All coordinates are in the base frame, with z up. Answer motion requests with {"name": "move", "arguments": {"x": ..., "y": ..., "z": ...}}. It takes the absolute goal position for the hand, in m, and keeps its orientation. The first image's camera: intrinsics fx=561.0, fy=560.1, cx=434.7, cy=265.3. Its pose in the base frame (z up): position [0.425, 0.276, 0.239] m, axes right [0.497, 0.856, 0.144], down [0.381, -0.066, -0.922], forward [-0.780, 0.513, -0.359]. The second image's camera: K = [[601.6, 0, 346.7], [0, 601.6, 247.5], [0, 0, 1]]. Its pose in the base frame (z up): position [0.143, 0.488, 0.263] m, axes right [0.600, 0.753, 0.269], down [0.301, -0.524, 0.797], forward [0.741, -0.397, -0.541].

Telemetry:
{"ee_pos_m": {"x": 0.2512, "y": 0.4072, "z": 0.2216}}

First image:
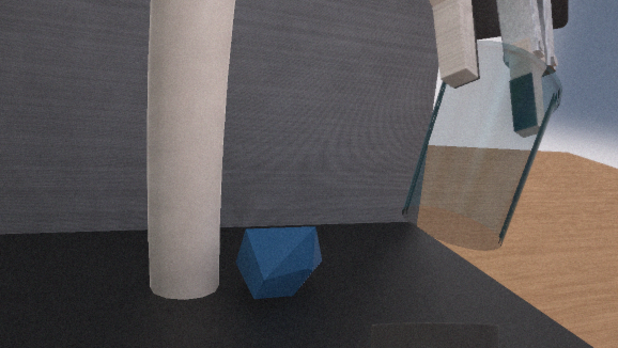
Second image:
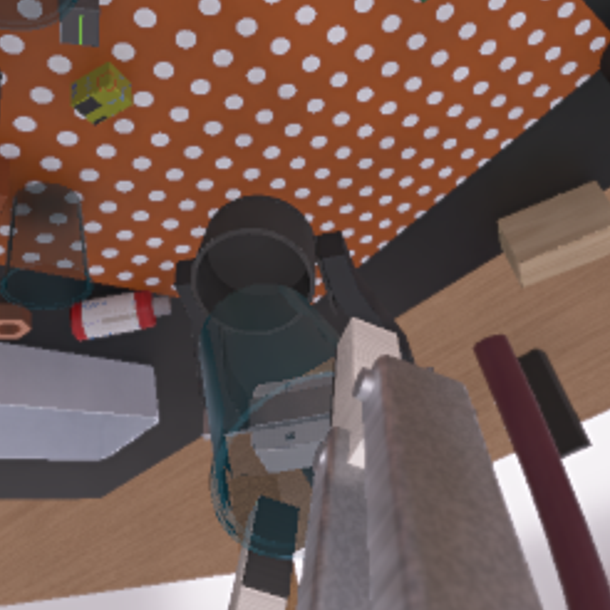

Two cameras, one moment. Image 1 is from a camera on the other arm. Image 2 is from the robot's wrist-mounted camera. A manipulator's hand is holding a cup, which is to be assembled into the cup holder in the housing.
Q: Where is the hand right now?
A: {"x": 0.2512, "y": 0.4072, "z": 0.2216}
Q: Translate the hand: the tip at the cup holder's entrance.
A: {"name": "move", "arguments": {"x": 0.2644, "y": 0.3979, "z": 0.1916}}
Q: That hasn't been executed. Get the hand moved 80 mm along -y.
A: {"name": "move", "arguments": {"x": 0.2512, "y": 0.3272, "z": 0.2216}}
